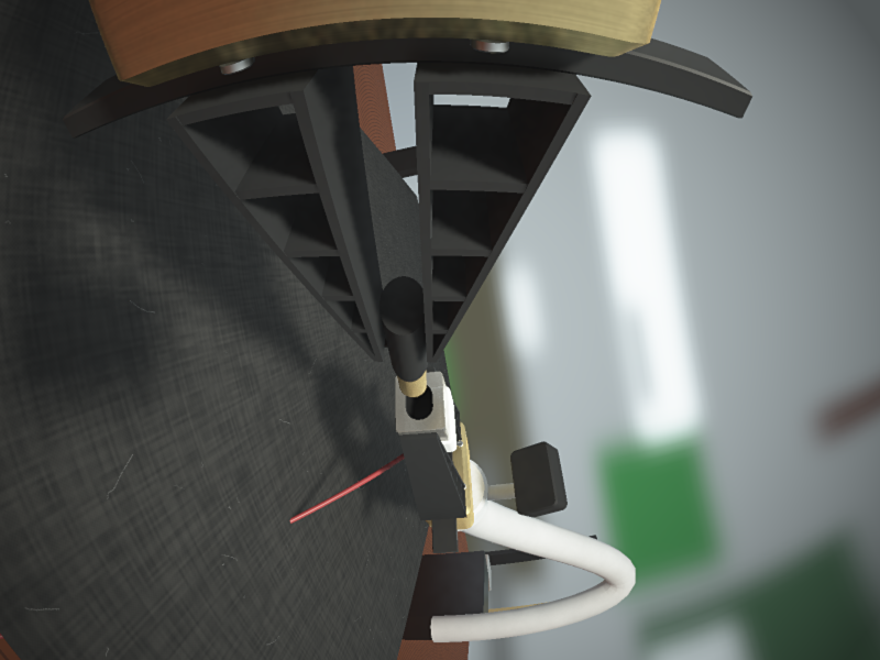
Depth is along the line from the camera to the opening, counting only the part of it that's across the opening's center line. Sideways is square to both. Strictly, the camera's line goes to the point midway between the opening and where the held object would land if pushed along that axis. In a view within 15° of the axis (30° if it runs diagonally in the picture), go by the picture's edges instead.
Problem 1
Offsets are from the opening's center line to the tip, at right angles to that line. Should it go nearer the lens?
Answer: Yes
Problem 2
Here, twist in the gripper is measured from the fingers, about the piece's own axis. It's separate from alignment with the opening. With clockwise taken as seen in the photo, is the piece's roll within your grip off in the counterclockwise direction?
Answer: Yes
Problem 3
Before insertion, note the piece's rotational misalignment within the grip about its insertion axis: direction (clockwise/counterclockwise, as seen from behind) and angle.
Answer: Counterclockwise, 4°
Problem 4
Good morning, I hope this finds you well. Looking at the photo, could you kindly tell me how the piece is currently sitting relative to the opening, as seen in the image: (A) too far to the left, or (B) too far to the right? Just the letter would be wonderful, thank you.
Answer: B
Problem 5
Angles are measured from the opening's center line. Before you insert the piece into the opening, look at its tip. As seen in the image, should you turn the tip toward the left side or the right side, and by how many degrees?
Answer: The right side, 7 degrees
